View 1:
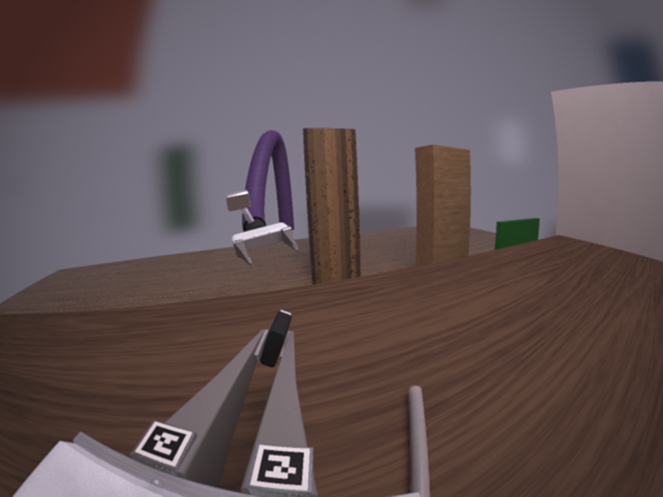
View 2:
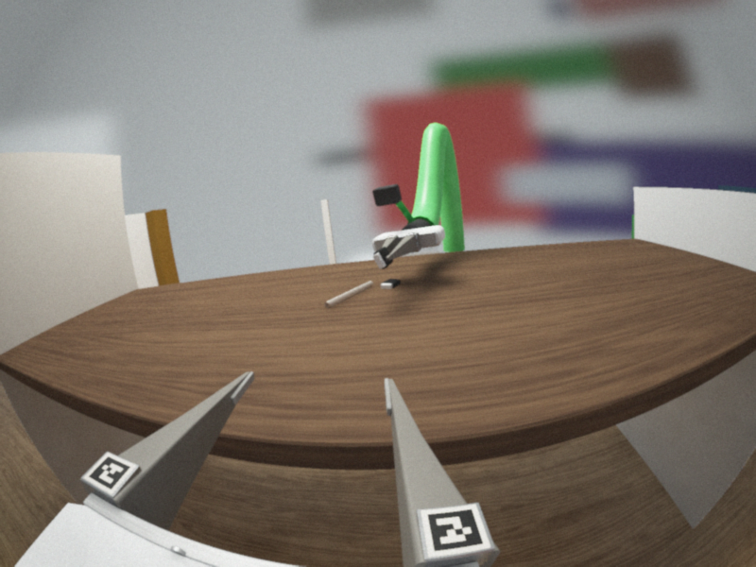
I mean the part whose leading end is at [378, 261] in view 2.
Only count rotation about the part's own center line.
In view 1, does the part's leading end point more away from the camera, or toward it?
Away
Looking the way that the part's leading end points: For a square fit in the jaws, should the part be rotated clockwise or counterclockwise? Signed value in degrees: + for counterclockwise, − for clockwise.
20
